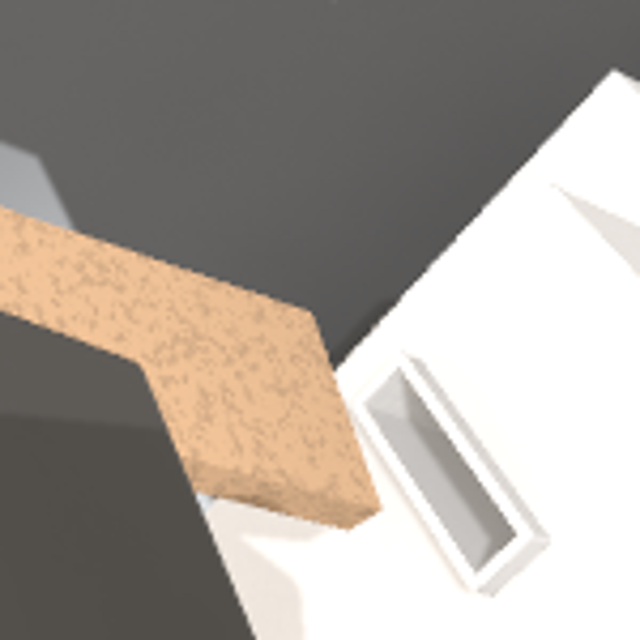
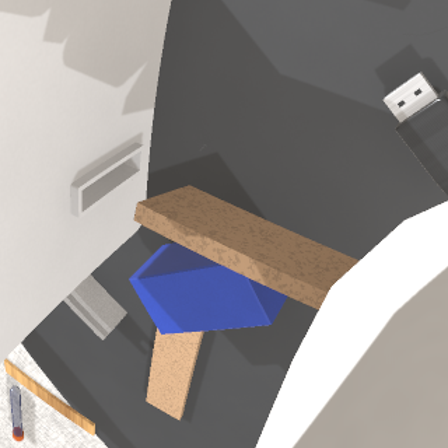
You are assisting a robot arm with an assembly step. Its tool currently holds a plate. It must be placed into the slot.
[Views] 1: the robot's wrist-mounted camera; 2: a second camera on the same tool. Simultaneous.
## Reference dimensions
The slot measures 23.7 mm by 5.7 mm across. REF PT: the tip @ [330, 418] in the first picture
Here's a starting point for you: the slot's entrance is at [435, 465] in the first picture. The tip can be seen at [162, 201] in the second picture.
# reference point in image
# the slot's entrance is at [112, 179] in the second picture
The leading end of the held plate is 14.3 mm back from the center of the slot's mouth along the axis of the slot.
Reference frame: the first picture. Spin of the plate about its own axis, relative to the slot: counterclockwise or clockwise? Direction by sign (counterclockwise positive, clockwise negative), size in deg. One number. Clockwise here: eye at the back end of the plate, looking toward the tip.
-15
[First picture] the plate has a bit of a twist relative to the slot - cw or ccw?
cw
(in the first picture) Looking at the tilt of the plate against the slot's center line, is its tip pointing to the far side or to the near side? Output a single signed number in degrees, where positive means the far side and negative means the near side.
3
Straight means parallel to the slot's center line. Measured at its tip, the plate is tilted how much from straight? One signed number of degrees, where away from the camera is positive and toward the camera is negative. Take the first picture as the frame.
+3°
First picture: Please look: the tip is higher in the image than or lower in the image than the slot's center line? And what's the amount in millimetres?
Higher, 1.0 mm
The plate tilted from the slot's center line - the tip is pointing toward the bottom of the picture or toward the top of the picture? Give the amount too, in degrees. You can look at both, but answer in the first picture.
Up, 2°
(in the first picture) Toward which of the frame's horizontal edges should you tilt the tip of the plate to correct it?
Toward the bottom edge
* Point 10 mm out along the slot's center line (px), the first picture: [363, 440]
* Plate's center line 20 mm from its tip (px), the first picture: [178, 372]
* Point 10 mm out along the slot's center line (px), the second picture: [145, 194]
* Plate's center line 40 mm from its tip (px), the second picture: [316, 272]
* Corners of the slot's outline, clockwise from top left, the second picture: [81, 190], [141, 150], [139, 170], [82, 212]
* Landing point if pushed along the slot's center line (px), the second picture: [115, 180]
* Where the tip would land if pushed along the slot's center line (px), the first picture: [434, 454]
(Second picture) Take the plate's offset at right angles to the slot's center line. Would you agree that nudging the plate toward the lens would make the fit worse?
No
